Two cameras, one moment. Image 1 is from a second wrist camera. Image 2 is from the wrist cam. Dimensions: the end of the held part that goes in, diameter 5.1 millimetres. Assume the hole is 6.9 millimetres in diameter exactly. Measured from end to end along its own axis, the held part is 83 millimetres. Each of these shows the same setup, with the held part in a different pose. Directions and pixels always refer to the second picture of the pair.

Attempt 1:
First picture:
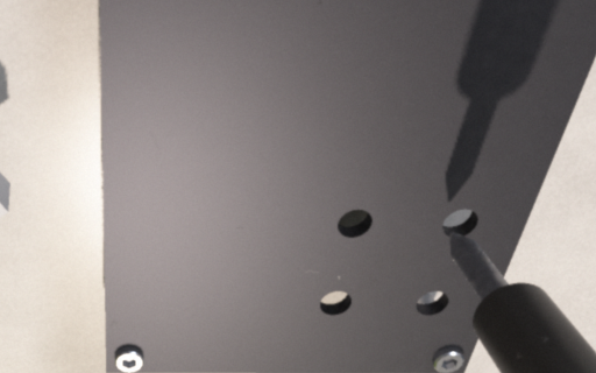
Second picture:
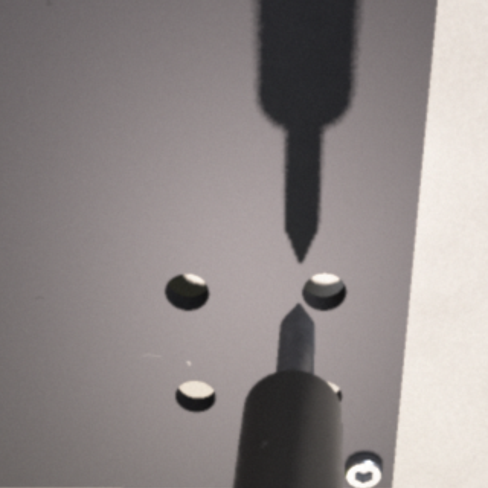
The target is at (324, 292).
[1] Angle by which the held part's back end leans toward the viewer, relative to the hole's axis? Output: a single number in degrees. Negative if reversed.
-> 10
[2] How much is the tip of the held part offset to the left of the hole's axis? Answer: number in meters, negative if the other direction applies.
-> 0.0039
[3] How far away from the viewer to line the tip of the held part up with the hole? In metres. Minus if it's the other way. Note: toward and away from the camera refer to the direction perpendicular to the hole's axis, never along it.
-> 0.0020
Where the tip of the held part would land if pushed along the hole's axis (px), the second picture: (298, 282)
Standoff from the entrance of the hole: 0.0059 m

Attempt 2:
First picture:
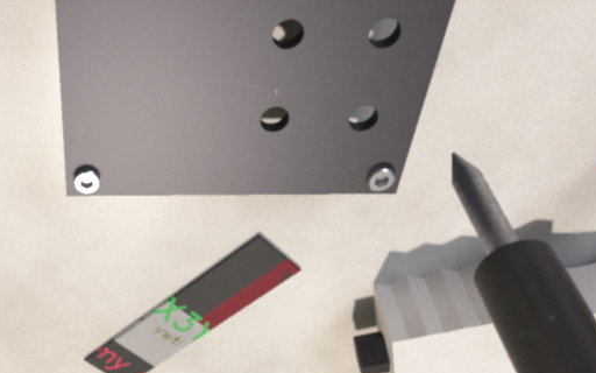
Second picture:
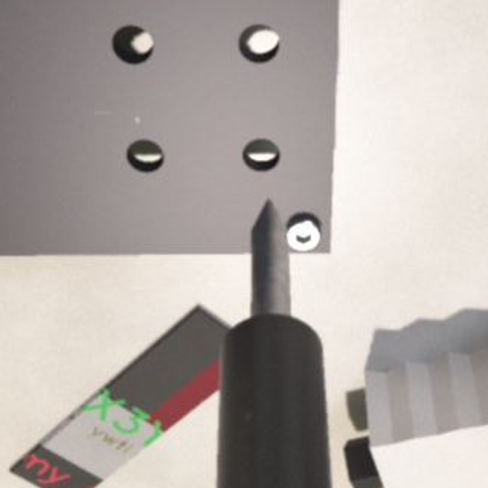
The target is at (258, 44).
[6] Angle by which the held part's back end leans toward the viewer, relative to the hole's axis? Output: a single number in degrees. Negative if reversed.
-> 0
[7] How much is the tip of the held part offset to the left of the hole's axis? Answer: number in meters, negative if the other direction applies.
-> -0.0020
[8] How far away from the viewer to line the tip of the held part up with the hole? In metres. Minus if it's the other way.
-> -0.0002
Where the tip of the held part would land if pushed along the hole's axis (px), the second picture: (270, 45)
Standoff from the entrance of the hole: 0.0452 m

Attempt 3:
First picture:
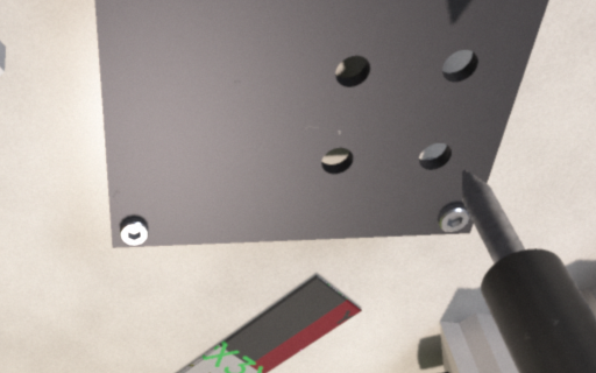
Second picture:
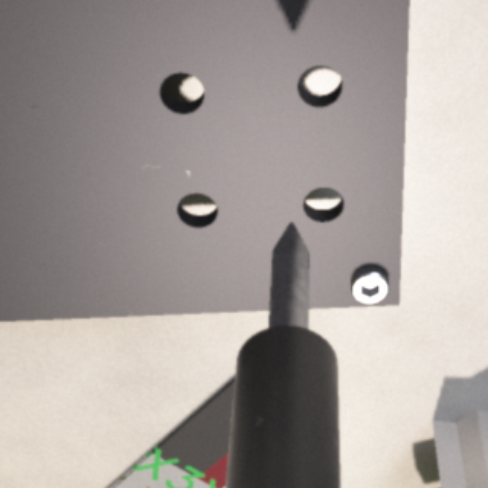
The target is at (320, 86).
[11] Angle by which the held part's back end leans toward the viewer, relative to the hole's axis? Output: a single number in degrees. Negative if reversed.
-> 3
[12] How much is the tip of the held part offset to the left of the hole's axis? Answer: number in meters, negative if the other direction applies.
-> 0.0046
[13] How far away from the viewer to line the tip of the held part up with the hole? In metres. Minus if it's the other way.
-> -0.0072
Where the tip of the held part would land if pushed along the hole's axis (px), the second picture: (291, 130)
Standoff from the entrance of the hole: 0.0254 m

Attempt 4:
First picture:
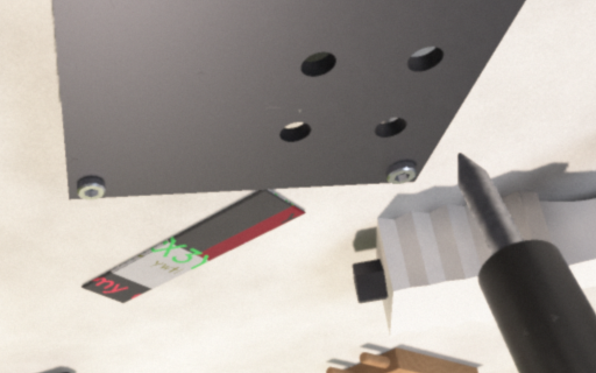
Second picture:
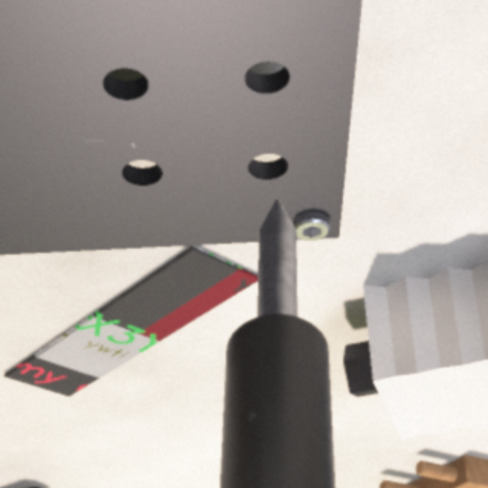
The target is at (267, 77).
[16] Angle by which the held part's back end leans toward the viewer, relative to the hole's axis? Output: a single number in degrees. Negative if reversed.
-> 20
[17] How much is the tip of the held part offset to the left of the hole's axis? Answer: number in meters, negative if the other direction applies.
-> -0.0002
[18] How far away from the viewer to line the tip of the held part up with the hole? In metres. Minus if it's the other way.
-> 0.0028
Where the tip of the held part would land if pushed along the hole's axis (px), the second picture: (267, 64)
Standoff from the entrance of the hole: 0.0244 m

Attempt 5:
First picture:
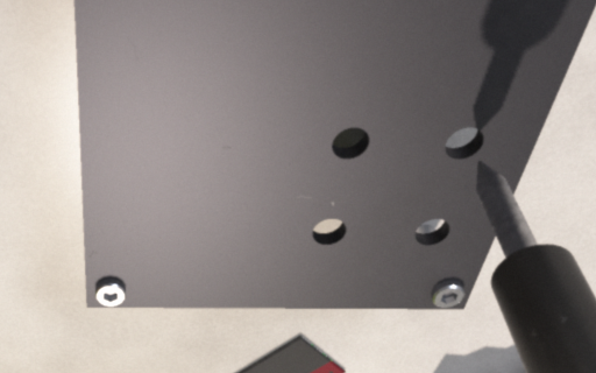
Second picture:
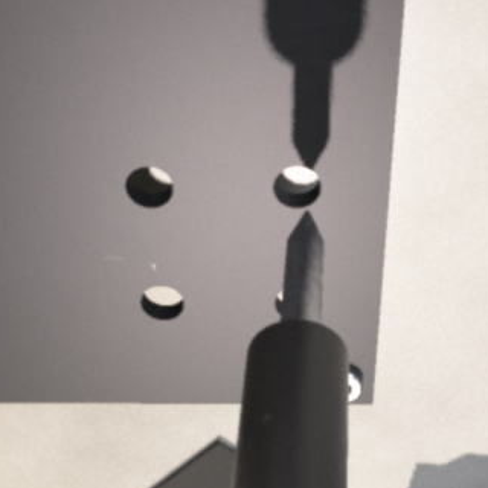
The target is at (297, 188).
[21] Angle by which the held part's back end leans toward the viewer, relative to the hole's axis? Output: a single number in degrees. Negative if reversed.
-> 1
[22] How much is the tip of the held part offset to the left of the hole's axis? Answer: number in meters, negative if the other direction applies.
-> -0.0014
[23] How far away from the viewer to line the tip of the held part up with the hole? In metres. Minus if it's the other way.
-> -0.0005
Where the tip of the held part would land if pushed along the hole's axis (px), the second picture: (307, 191)
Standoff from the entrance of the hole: 0.0053 m
